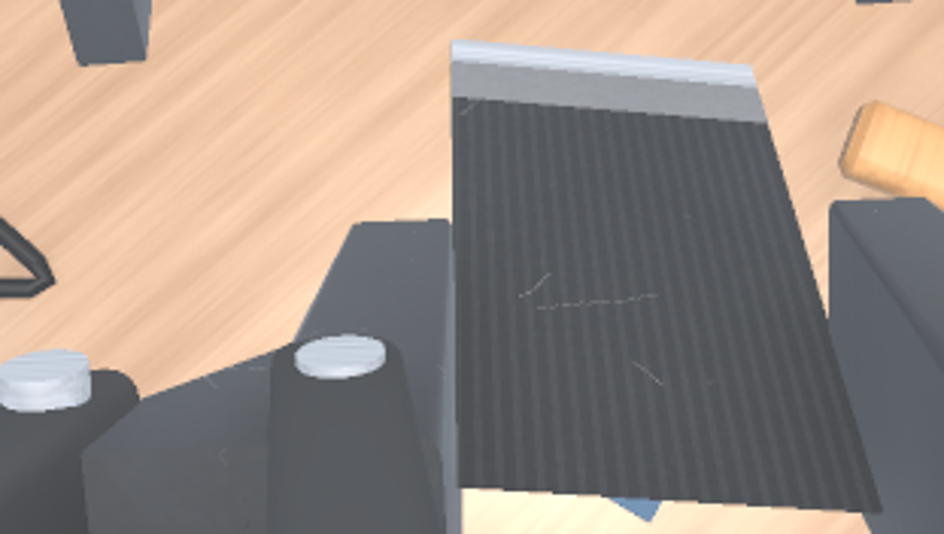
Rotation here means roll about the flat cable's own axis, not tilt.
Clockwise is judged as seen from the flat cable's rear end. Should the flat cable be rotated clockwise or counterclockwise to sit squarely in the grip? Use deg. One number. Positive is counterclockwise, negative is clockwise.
9
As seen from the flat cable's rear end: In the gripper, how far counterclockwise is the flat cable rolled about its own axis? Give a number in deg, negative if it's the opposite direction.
-9
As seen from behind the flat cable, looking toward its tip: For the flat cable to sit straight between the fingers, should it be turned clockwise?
no
